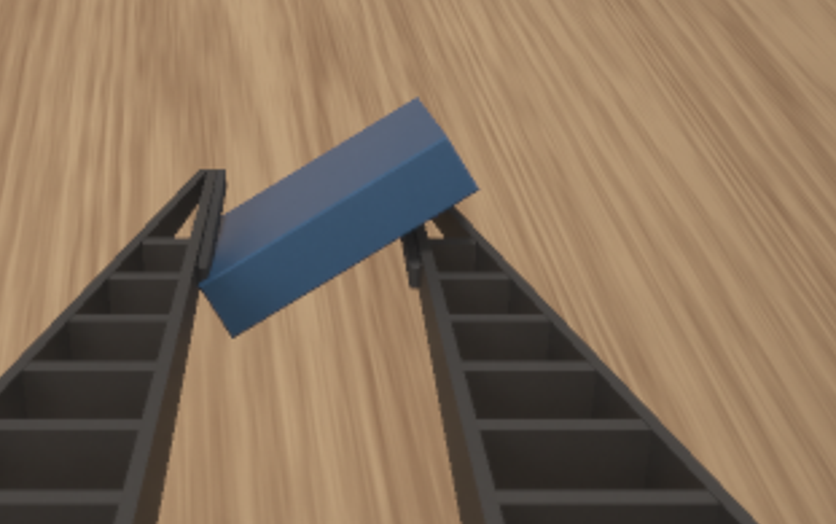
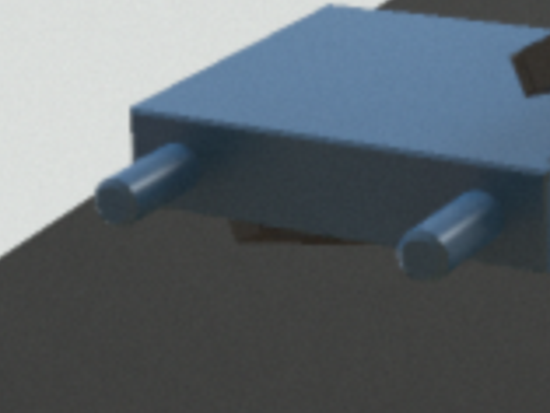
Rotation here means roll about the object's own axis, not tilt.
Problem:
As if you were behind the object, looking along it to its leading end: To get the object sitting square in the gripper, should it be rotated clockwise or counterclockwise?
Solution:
Clockwise
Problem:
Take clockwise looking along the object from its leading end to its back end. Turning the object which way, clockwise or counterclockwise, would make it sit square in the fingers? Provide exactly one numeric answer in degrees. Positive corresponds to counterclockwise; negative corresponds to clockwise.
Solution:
31.7
